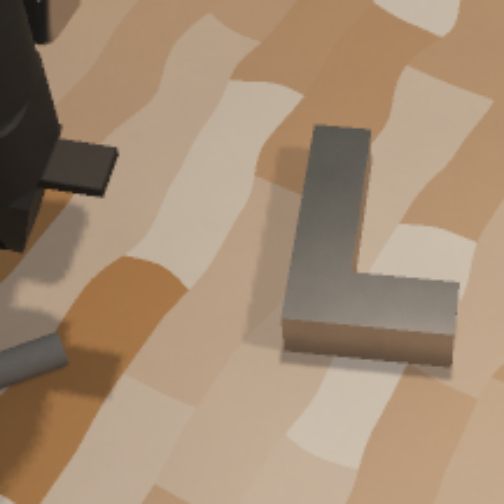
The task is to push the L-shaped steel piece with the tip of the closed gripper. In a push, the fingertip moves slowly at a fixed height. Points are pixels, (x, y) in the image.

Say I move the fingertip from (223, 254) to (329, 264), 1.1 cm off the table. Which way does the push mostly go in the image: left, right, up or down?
right

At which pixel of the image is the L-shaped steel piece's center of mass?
(350, 262)

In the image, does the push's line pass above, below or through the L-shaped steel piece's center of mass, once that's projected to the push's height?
Through it

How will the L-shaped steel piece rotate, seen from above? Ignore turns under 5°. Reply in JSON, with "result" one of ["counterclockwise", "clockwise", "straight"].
{"result": "straight"}
